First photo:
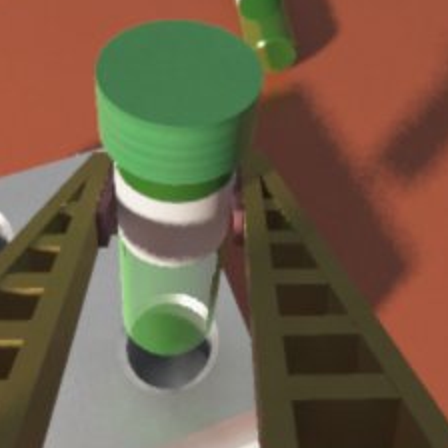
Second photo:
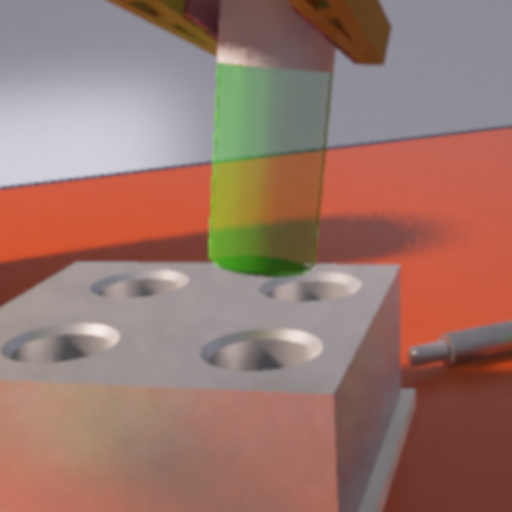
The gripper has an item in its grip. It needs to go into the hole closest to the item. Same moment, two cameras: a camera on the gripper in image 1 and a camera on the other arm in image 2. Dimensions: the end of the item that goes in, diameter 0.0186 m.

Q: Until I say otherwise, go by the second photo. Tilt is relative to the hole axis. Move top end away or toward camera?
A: toward
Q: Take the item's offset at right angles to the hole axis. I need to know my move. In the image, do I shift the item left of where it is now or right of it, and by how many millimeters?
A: Left of it, 1.2 mm
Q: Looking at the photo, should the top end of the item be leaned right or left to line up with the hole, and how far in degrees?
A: Left, 8°
